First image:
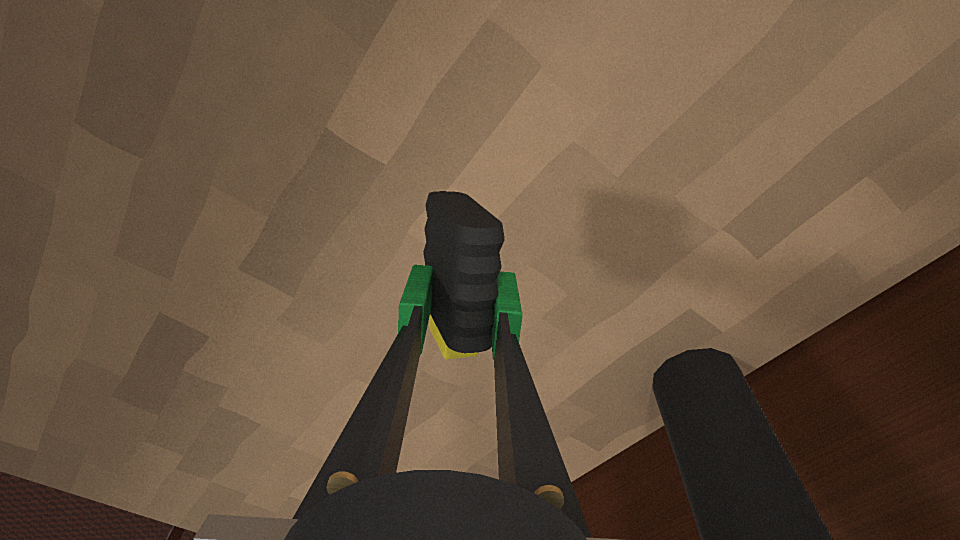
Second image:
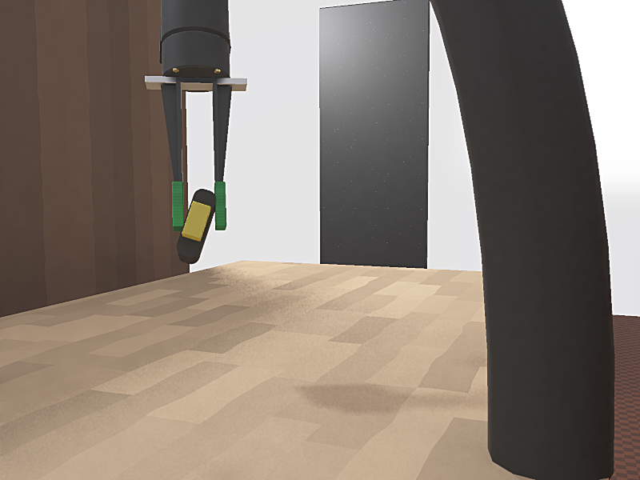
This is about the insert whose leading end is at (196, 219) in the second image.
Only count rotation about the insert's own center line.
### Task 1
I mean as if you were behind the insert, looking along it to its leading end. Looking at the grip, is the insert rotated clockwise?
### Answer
No
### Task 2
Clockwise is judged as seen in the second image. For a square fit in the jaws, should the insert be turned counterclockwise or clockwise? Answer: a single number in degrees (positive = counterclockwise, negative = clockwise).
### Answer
+19
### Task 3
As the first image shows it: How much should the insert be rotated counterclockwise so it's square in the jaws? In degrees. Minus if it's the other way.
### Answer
-19
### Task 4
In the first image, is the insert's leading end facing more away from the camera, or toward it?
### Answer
Away
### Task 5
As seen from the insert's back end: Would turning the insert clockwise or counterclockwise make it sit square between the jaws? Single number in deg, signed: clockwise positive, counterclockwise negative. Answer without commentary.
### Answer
+19
